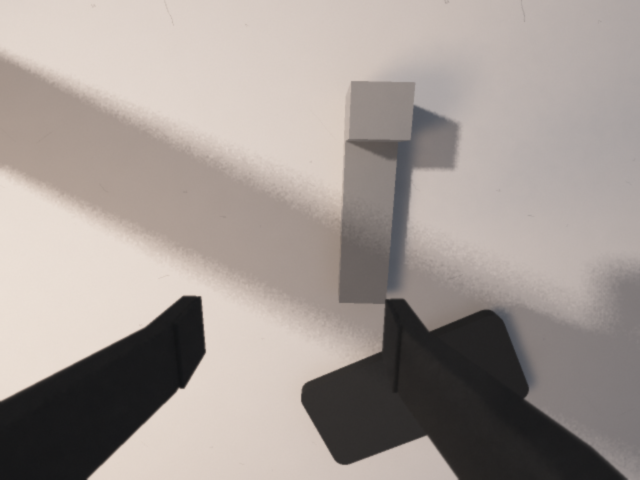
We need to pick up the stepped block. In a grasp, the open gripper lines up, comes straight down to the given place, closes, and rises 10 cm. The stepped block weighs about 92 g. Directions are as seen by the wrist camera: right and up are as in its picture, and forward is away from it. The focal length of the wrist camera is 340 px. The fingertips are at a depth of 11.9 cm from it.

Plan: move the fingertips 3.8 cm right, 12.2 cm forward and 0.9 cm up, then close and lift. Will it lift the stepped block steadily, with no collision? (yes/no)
yes

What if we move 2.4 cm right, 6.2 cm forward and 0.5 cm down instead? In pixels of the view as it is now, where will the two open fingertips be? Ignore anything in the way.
[289, 305] and [407, 306]

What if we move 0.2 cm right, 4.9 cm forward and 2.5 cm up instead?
[242, 250] and [369, 252]
